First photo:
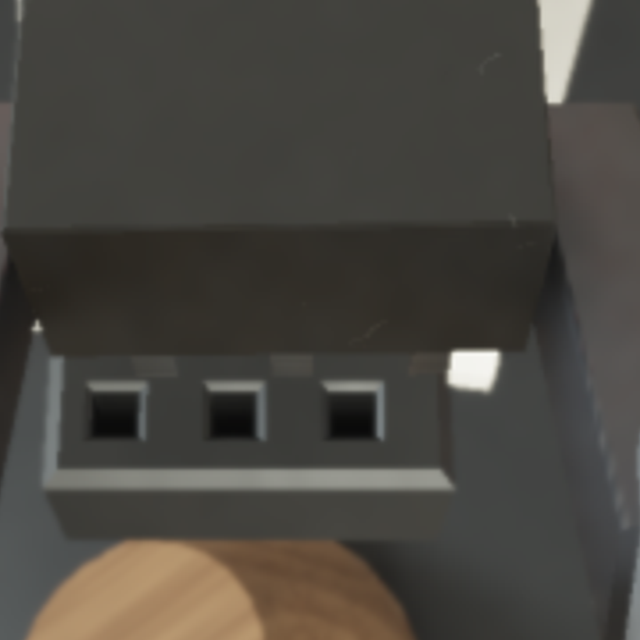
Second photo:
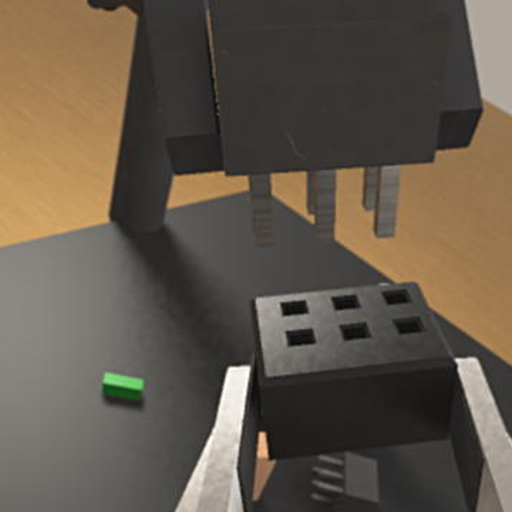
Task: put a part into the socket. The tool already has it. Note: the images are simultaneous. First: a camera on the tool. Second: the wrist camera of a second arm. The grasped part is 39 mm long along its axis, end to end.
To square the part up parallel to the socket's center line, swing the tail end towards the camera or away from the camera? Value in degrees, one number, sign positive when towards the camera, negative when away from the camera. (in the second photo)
-1
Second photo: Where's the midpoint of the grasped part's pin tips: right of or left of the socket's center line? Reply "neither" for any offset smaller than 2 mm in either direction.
left
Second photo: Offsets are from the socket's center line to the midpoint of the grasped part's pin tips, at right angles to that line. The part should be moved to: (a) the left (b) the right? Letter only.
b
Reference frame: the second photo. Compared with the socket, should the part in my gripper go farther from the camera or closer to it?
It should go closer to the camera.
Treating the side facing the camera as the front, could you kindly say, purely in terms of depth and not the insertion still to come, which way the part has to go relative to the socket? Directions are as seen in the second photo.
Toward the front
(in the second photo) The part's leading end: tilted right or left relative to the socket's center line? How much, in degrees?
left, 2°
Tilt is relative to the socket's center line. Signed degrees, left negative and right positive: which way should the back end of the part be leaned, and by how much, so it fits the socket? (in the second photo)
-2°
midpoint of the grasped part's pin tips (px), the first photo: (292, 294)
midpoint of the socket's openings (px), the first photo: (234, 355)
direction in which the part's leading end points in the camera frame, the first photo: [0.03, 0.45, 0.89]
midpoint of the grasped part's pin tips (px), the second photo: (320, 224)
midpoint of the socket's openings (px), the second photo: (350, 316)
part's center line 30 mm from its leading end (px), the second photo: (321, 63)
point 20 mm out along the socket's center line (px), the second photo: (350, 233)
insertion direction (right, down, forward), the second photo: [0.05, 0.74, 0.67]
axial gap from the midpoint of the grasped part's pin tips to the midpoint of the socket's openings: 22 mm
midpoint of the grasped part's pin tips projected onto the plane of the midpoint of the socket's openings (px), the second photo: (323, 314)
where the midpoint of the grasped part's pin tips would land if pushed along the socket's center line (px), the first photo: (291, 375)
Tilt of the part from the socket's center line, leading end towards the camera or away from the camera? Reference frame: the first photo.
towards
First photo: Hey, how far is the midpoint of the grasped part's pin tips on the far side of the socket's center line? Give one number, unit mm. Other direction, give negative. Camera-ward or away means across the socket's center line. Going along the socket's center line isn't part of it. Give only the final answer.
-2
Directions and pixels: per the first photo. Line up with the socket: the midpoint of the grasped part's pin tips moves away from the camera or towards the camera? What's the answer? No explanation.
away
